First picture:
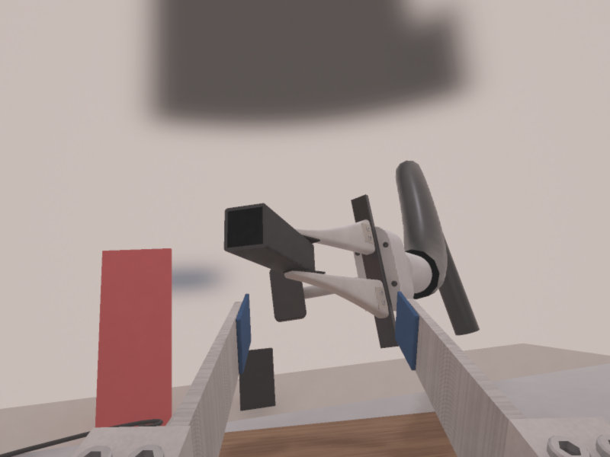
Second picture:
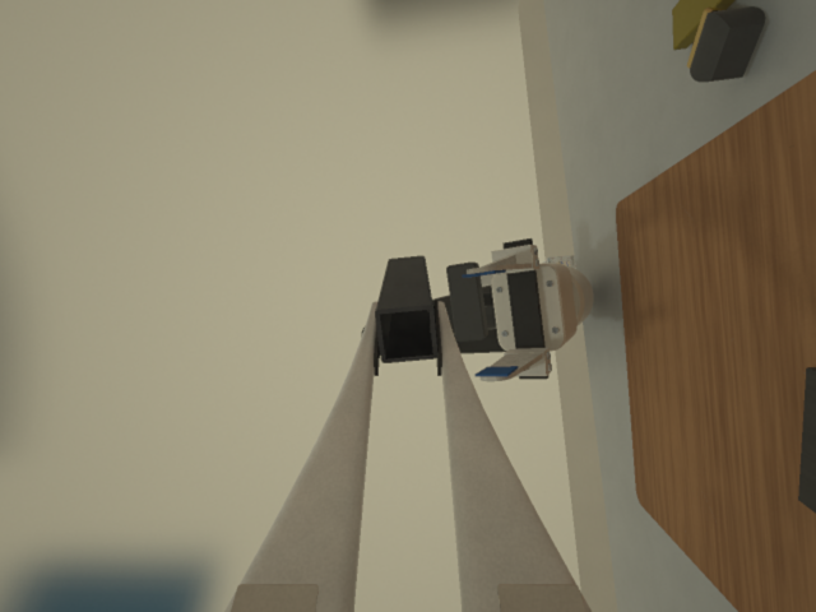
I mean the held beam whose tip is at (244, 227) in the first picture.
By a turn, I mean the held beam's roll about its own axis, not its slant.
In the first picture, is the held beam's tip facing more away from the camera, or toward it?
Toward
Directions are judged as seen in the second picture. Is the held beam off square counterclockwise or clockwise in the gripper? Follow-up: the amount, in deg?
Counterclockwise, 6 deg
